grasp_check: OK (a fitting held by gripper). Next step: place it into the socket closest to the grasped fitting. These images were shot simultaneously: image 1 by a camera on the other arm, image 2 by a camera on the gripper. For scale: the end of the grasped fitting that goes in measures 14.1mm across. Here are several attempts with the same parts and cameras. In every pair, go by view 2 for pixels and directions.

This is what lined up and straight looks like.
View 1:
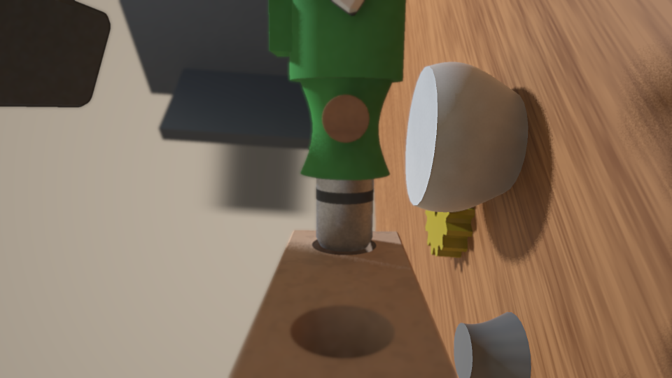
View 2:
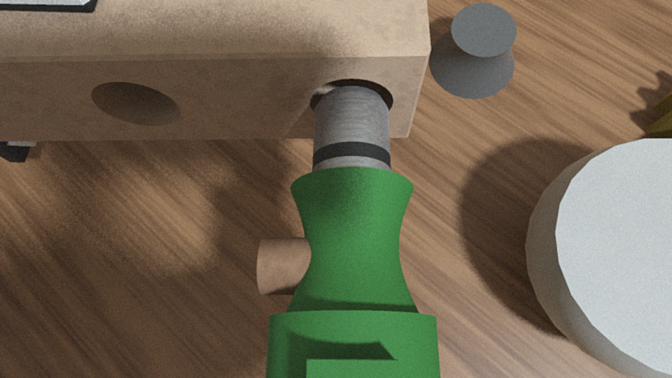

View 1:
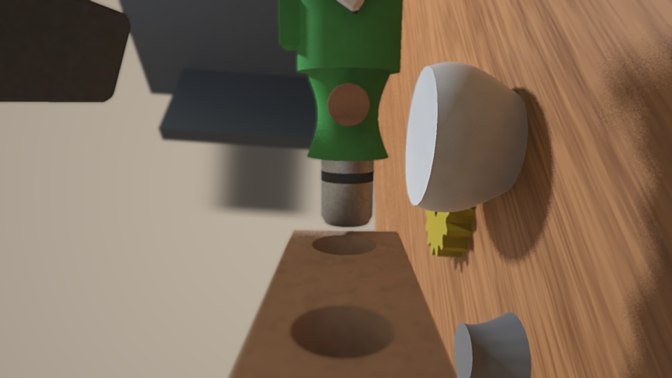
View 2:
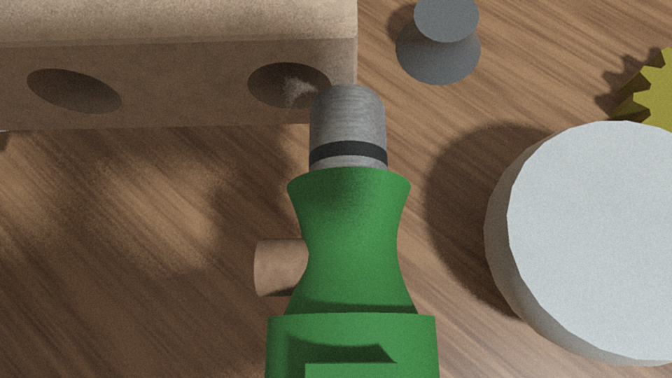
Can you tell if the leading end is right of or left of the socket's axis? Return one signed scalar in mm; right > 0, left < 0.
10.9
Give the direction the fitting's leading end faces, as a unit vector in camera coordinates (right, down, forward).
[-0.01, -0.94, 0.34]
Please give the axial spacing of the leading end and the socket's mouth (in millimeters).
3.0 mm

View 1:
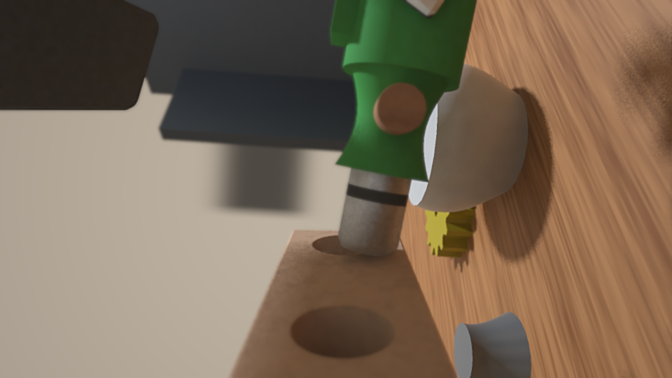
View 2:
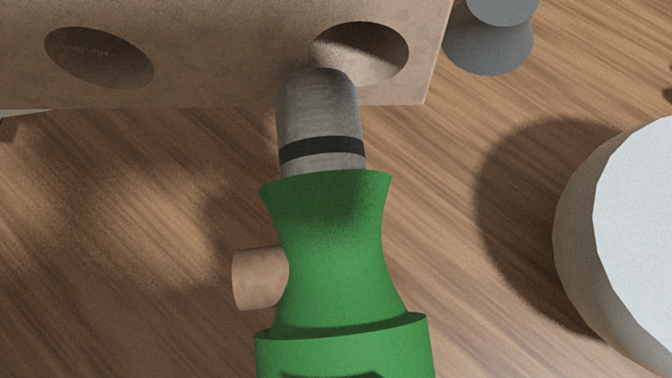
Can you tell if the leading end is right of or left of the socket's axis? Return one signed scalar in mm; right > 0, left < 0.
-7.2
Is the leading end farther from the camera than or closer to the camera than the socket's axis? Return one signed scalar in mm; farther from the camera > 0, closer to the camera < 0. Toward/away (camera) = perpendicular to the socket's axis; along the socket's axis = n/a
5.5
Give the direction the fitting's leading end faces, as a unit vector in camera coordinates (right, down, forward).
[-0.11, -0.98, 0.19]
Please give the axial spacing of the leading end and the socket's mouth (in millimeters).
1.4 mm

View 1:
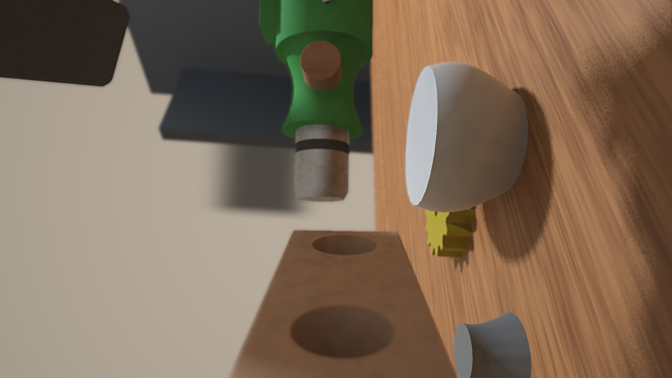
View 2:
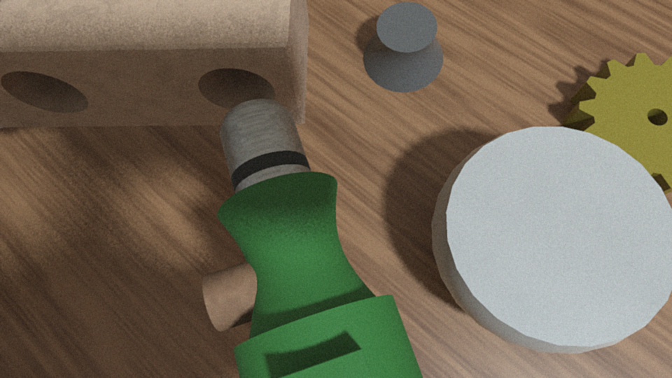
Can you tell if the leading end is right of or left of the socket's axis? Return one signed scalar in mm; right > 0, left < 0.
3.8
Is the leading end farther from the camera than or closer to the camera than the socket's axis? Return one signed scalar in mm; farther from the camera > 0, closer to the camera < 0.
-7.5
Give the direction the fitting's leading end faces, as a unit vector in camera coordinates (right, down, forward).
[-0.31, -0.88, 0.35]
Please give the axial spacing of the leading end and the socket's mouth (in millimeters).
10.2 mm

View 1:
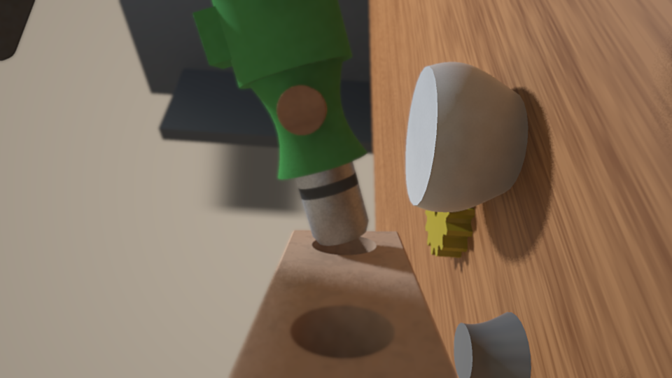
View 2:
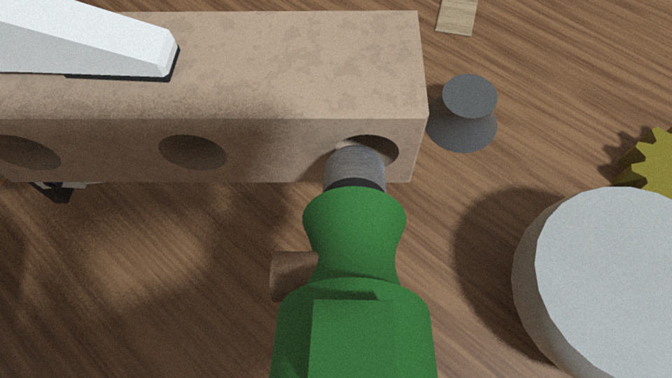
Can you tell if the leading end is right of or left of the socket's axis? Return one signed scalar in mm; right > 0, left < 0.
-2.7
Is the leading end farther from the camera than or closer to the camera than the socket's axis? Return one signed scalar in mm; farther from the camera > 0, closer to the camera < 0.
-0.4
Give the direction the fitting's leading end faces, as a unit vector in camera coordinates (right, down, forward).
[0.03, -0.72, 0.69]
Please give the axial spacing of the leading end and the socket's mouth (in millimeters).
3.2 mm
